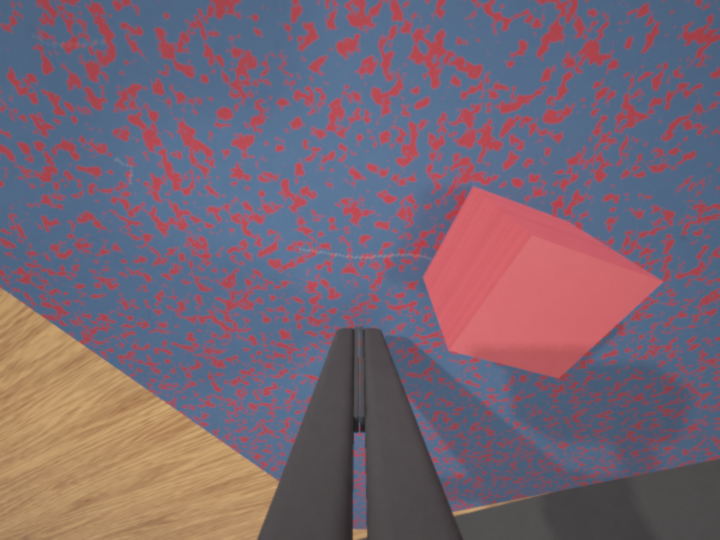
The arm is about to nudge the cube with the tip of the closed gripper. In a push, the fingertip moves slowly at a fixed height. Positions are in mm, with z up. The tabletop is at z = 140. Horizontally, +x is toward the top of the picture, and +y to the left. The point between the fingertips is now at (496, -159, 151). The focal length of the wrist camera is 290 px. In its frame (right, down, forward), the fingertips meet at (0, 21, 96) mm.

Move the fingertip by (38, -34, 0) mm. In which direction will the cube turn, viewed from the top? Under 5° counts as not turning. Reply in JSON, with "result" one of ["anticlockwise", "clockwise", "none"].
{"result": "clockwise"}

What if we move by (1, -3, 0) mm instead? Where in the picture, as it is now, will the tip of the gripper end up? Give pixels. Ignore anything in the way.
(368, 332)

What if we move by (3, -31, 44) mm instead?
(514, 480)
